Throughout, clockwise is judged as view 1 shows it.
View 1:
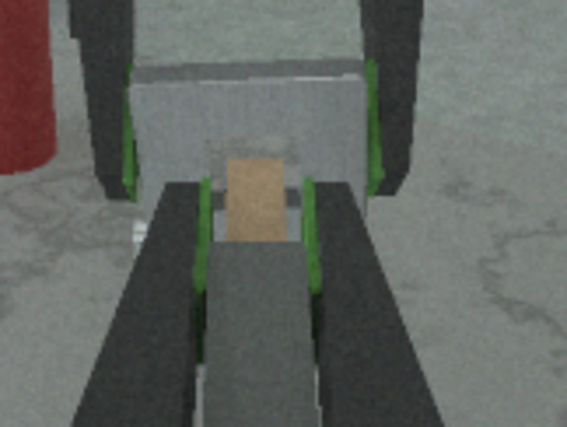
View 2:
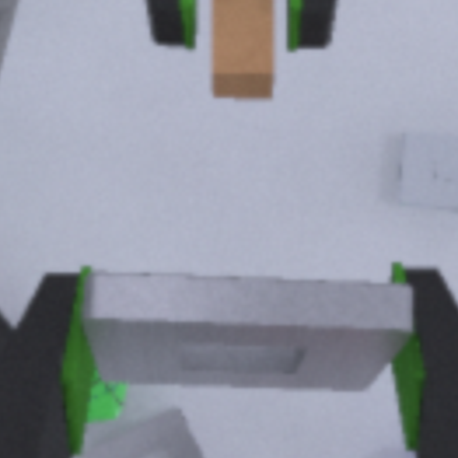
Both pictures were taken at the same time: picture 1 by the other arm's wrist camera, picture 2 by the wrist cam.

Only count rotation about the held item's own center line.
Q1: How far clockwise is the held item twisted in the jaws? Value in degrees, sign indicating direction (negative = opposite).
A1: -3
